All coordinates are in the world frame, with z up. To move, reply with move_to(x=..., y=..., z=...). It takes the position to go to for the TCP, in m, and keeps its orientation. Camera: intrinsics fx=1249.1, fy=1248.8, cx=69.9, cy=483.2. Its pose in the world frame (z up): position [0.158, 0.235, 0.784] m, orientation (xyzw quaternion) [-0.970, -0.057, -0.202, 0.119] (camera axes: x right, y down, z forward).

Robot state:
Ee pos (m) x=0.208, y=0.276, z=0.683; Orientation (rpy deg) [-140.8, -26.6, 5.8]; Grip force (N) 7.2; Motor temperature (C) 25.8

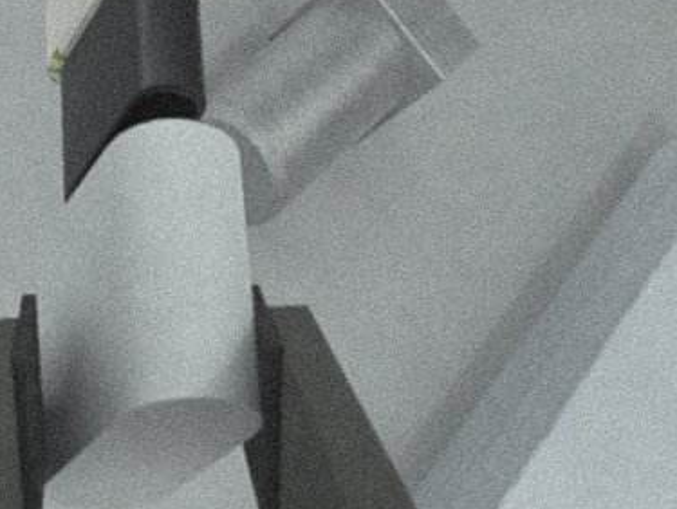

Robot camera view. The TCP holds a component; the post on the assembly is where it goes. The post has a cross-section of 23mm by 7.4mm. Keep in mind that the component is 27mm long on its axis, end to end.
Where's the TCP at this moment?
x=0.208, y=0.276, z=0.683

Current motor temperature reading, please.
25.8 C

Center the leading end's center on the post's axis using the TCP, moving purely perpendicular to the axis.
move_to(x=0.208, y=0.276, z=0.683)
